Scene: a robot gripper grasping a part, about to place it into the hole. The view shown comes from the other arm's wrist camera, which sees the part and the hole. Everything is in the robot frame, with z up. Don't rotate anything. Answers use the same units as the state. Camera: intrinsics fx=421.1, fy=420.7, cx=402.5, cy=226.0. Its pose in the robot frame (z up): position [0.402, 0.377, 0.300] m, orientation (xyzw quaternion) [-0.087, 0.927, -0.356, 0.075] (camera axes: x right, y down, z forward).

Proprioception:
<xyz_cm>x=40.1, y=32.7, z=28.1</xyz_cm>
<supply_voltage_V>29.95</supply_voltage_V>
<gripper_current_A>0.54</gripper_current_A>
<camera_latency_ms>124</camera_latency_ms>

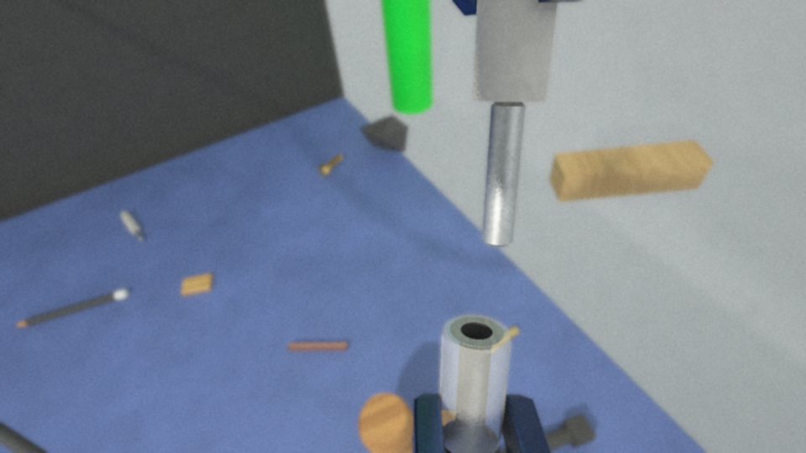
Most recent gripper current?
0.54 A
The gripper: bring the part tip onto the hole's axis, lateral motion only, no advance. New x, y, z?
x=40.3, y=32.6, z=28.0
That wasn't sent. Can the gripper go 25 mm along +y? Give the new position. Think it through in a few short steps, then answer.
Now at x=40.1, y=32.7, z=28.1
Move by x=0.0, y=2.5, z=0.0
x: 40.1 + 0.0 = 40.1
y: 32.7 + 2.5 = 35.2
z: 28.1 + 0.0 = 28.1
Answer: x=40.1, y=35.2, z=28.1
